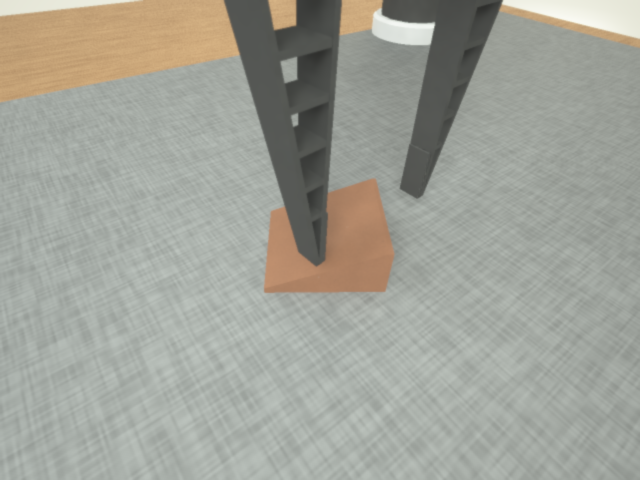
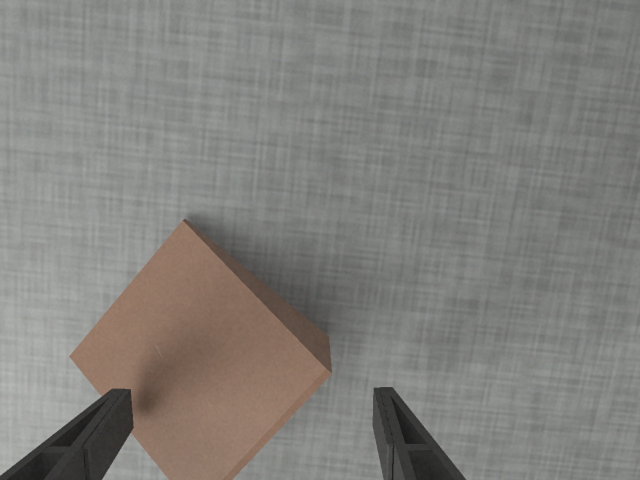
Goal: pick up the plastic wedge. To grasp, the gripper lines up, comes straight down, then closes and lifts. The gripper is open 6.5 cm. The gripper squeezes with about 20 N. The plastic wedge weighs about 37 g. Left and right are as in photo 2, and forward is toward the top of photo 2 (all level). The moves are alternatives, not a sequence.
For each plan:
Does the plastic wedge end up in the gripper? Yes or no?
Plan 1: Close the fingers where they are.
No
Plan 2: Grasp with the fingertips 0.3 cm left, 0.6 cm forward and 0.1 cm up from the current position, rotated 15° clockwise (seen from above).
No
